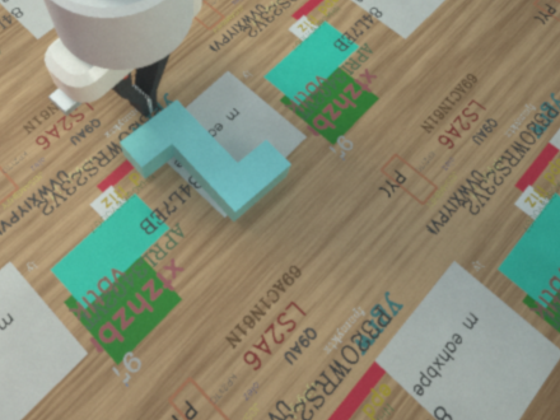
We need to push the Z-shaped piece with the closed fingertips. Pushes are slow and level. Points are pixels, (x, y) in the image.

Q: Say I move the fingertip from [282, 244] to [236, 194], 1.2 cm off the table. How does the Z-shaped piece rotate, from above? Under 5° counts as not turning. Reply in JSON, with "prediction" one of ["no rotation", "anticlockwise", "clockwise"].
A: {"prediction": "no rotation"}
